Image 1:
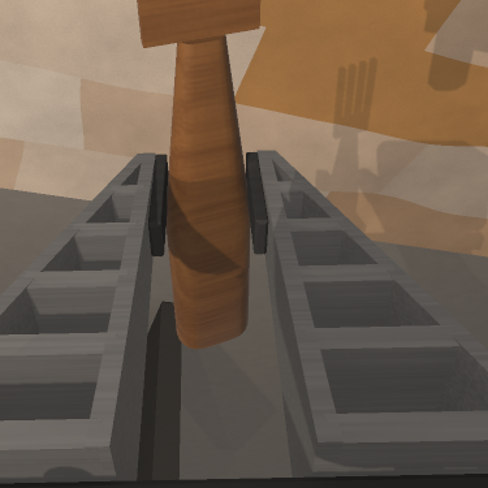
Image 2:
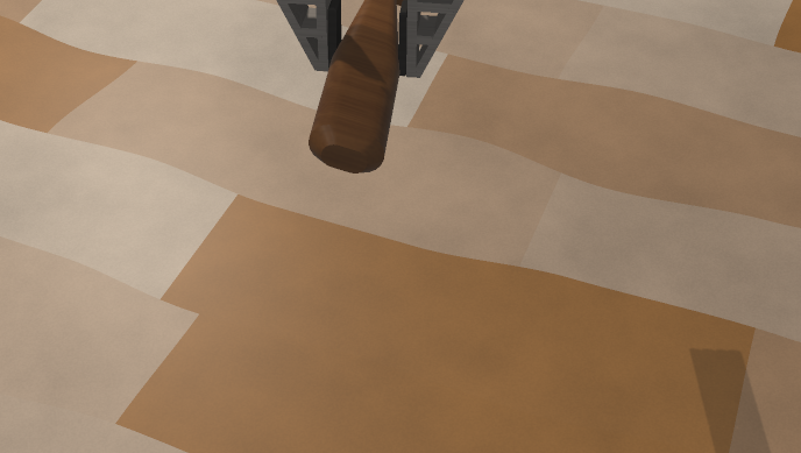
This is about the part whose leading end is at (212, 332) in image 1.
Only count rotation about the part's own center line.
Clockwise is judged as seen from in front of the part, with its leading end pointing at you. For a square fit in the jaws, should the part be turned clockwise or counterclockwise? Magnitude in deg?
counterclockwise, 16 deg

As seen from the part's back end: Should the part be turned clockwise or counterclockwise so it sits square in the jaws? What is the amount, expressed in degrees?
clockwise, 16 deg
